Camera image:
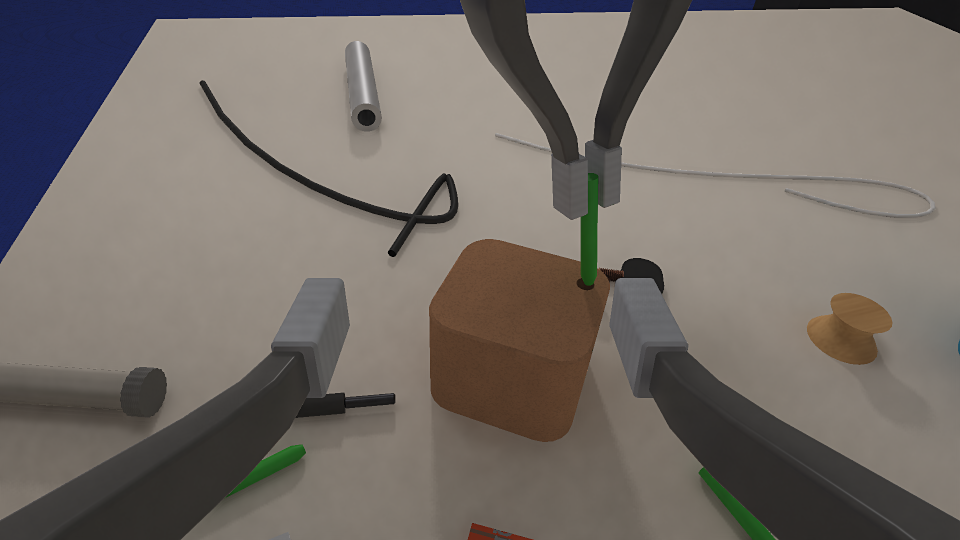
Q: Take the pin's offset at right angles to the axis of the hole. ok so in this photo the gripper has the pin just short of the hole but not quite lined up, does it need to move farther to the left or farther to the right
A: farther to the left
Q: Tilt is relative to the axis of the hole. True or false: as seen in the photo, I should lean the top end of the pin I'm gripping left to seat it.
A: False
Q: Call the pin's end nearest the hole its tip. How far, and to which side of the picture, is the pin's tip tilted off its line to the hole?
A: 11° to the right
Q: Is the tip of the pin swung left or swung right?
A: It's swung right.
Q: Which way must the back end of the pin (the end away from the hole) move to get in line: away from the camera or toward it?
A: Toward it
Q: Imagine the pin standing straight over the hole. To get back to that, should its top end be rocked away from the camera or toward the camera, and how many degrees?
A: Toward the camera, 3 degrees.
